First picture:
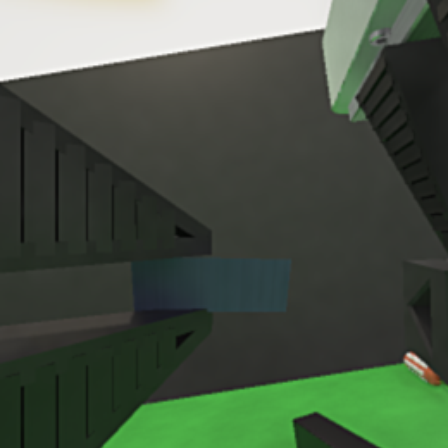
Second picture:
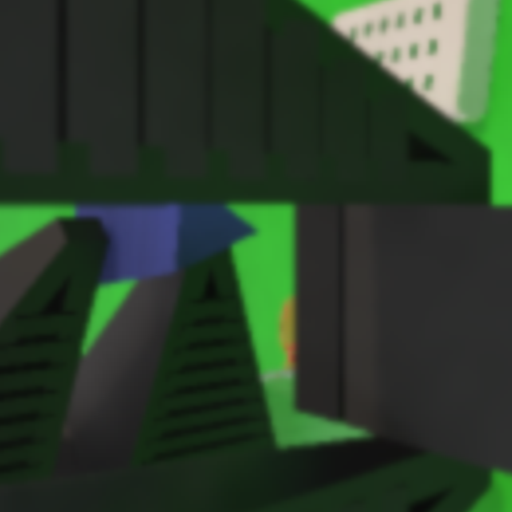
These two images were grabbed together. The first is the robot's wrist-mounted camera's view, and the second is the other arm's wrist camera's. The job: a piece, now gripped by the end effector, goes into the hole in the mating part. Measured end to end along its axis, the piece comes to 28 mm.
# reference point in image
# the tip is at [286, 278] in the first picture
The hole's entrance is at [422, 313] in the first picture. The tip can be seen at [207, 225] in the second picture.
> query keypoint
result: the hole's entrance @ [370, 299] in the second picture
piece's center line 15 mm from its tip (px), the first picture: [208, 276]
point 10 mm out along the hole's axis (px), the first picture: [363, 314]
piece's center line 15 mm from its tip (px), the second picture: [144, 240]
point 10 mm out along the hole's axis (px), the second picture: [316, 292]
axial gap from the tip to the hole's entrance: 23 mm
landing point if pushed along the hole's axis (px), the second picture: [319, 229]
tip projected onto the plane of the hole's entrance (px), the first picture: [406, 275]
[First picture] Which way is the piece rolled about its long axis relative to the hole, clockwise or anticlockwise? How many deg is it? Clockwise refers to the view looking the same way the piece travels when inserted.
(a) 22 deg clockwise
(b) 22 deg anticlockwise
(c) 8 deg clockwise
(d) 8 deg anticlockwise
a
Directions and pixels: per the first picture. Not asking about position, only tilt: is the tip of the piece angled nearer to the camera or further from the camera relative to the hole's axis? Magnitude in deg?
9 deg further
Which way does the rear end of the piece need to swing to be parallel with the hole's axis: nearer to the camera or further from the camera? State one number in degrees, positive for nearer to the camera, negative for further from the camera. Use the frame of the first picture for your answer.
-9
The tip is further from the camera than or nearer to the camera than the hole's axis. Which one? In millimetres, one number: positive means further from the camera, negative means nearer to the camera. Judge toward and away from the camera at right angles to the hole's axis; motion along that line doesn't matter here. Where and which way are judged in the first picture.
6
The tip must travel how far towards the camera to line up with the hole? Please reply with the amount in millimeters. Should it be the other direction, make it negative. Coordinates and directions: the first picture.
6
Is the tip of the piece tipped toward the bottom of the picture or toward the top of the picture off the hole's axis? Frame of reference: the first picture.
down
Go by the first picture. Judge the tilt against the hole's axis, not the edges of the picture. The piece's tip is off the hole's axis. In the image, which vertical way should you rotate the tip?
Up
